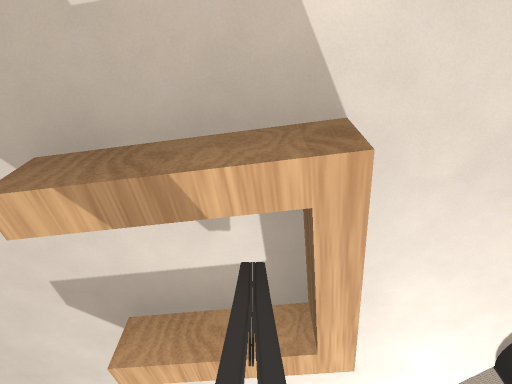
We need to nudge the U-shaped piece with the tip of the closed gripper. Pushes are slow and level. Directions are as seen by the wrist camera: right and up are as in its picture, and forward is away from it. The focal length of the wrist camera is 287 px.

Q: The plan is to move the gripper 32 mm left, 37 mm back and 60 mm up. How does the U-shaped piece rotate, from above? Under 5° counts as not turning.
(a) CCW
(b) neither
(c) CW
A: b

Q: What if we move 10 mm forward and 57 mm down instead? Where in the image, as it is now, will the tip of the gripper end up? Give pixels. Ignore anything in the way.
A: (252, 378)
